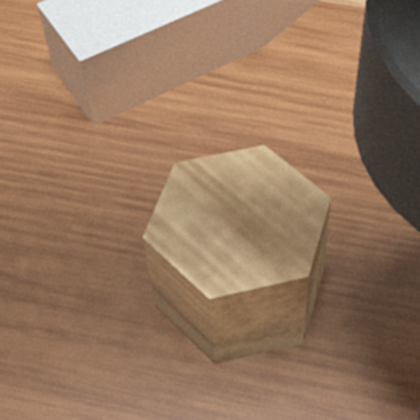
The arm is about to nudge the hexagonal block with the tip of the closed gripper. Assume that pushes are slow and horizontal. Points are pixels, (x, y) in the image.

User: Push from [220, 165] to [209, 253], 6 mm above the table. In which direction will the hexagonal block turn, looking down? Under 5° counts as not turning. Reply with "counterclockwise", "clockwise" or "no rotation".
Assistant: counterclockwise
